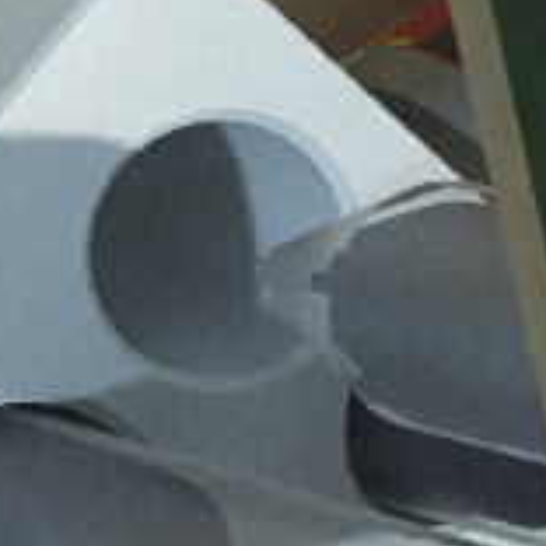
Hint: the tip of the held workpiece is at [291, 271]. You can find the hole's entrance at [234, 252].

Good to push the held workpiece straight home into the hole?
Yes. It's lined up and straight, so slide it straight in.
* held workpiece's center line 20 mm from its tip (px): [483, 314]
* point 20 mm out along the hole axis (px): [418, 294]
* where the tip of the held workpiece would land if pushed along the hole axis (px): [224, 256]
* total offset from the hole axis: 0.8 mm
